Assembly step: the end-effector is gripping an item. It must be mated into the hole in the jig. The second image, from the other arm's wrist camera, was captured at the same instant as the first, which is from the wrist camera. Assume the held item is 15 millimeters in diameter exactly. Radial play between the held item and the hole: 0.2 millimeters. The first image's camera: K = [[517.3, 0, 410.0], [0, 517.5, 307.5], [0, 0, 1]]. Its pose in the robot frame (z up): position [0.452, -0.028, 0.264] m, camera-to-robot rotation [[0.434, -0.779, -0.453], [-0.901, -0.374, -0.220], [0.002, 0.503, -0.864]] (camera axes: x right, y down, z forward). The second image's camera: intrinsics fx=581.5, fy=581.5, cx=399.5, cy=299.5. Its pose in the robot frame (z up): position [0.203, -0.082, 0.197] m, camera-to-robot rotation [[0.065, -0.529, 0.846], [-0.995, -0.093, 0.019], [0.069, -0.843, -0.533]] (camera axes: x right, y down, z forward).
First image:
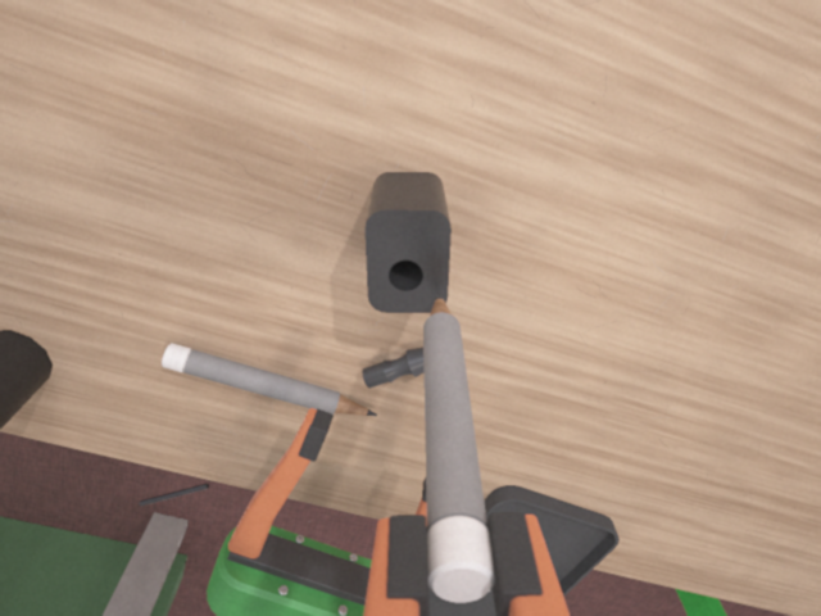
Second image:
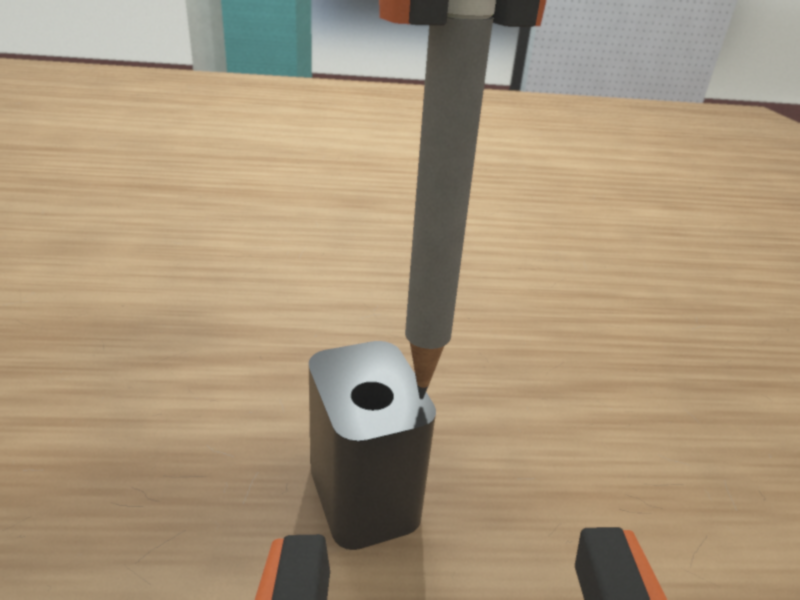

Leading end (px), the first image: [439, 295]
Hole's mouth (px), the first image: [405, 275]
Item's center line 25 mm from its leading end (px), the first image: [441, 325]
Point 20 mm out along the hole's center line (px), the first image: [405, 297]
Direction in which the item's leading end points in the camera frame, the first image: [0.01, -0.51, 0.86]
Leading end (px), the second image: [421, 398]
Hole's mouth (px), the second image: [372, 395]
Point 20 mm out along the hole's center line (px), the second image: [374, 350]
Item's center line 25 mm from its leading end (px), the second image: [427, 340]
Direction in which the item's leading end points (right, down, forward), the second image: [-0.06, 0.84, 0.54]
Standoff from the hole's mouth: 2.3 mm
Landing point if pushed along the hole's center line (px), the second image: [420, 403]
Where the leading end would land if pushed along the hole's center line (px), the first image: [438, 293]
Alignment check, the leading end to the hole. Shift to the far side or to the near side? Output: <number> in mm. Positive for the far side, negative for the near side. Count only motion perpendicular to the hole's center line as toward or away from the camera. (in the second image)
1.6
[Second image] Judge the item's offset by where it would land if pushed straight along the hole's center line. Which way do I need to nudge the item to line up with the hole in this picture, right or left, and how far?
Left, 17.3 mm
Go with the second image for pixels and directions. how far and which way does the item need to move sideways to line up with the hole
17.3 mm left
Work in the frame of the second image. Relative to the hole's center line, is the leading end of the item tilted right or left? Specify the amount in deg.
Right, 1°
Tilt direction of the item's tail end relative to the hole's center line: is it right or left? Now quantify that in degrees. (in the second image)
Left, 1°
